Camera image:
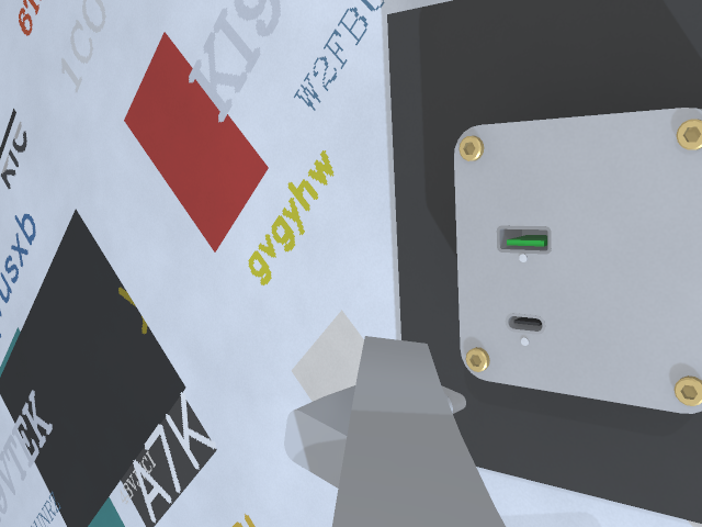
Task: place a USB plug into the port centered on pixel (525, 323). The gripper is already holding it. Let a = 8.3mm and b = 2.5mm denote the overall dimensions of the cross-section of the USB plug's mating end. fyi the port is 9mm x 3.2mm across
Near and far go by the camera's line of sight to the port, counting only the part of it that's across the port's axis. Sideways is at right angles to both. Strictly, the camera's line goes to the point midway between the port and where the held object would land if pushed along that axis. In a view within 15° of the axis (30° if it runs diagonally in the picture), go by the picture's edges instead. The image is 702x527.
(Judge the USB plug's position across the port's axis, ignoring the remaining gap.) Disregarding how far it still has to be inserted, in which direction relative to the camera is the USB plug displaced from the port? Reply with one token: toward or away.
toward
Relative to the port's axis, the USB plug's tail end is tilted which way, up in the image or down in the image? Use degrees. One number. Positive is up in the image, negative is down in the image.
2
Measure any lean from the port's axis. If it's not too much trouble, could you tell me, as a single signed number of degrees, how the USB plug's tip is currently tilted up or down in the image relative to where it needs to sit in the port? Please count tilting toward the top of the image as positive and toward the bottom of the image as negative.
-2°
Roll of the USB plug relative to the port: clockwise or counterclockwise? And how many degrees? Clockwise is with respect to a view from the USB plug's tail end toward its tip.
Clockwise, 12°
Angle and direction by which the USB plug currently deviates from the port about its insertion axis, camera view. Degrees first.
12° clockwise
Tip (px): (443, 393)
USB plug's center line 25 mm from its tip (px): (337, 440)
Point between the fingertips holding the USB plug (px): (384, 413)
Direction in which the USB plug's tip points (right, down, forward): [0.64, -0.10, 0.76]
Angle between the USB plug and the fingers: 38°
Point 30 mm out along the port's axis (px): (461, 352)
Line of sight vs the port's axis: 29°
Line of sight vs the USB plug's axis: 36°
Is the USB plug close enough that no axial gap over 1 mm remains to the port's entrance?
No
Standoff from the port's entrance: 67.3 mm
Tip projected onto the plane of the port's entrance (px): (603, 311)
